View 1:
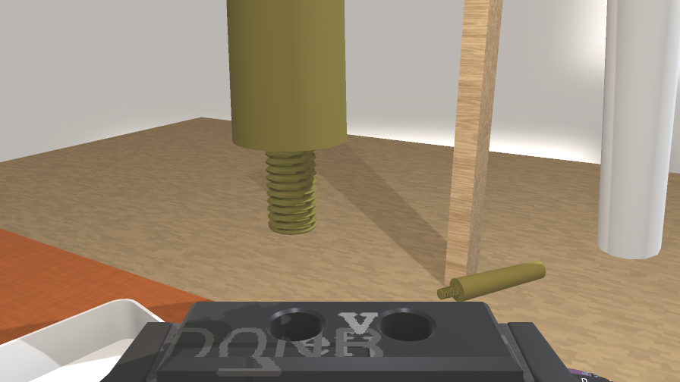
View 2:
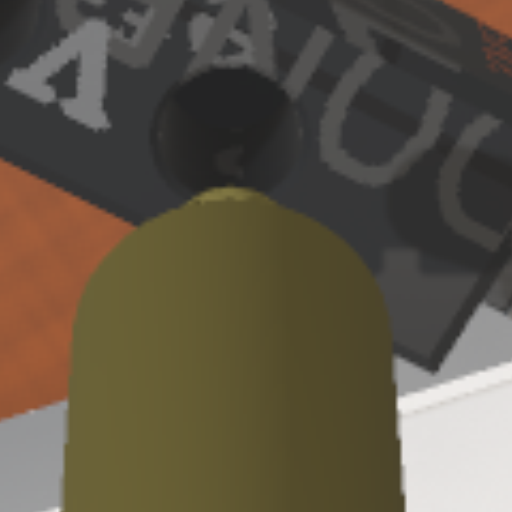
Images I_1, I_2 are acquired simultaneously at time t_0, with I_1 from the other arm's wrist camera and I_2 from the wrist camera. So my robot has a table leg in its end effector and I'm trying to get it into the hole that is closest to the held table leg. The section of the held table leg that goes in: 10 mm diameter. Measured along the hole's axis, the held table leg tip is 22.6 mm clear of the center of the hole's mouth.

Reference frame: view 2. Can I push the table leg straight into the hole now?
Yes. It's lined up and straight, so slide it straight in.
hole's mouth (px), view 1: [295, 323]
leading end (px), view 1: [292, 226]
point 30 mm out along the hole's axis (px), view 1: [291, 191]
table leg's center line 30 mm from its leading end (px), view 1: [288, 74]
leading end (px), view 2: [231, 246]
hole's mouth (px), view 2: [230, 138]
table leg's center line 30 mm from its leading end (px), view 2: [232, 427]
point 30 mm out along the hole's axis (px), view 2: [231, 286]
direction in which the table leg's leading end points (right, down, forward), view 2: [0.01, -0.40, 0.91]
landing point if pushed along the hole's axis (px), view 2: [230, 138]
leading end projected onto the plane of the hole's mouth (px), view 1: [295, 323]
